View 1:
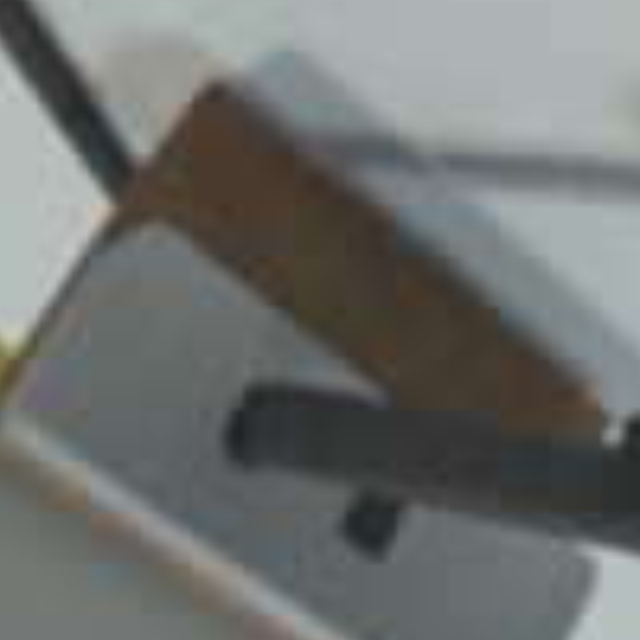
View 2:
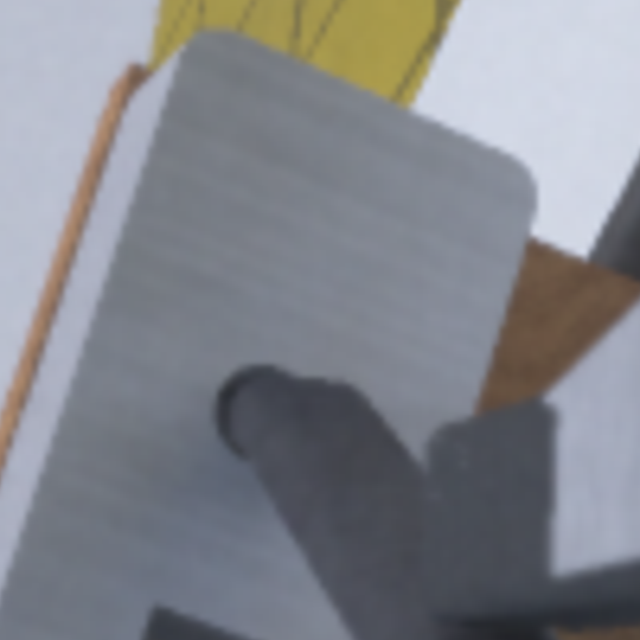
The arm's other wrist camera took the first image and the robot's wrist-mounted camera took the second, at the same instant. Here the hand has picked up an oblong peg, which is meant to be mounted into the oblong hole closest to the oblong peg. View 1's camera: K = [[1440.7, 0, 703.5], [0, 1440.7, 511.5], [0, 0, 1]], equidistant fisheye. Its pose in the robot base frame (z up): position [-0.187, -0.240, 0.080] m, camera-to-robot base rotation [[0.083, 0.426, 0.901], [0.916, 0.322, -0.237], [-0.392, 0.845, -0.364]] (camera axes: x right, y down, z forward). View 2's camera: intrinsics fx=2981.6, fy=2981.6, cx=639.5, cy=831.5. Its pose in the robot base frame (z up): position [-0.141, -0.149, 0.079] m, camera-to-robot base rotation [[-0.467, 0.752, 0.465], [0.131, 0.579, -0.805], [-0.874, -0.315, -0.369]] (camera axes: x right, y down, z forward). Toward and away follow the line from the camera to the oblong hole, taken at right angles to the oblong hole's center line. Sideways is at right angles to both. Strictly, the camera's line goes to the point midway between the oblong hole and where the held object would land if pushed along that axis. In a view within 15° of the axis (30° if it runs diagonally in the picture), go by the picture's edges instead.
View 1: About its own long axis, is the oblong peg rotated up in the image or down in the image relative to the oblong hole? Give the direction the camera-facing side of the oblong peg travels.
Down
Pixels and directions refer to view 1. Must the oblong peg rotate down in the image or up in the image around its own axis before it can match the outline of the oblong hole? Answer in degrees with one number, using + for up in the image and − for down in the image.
17
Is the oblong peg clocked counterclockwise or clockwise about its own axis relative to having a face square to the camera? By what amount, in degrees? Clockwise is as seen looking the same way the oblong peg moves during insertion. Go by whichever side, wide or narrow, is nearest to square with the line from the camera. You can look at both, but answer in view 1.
8° clockwise
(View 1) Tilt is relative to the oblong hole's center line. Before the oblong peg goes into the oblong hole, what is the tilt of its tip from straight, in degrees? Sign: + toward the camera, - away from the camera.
+18°
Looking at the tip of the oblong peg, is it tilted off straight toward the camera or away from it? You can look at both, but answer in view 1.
Toward
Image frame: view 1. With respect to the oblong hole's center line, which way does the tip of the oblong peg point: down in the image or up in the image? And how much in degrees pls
15° up
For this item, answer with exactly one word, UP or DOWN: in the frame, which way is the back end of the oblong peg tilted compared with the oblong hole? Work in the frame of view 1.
DOWN
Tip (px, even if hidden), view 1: (266, 422)
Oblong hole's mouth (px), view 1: (258, 424)
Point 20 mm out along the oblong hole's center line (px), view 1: (342, 410)
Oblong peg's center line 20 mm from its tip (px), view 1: (406, 452)
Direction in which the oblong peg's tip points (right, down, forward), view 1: [-0.87, -0.18, 0.46]
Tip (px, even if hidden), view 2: (301, 418)
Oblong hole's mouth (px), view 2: (290, 425)
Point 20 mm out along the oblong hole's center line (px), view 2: (387, 377)
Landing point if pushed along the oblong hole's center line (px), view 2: (290, 423)
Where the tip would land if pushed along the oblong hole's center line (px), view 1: (257, 423)
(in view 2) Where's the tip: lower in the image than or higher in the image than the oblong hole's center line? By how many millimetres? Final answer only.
0.1 mm higher
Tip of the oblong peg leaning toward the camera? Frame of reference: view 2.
No
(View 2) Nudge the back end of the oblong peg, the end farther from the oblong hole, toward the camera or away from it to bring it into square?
Away from it
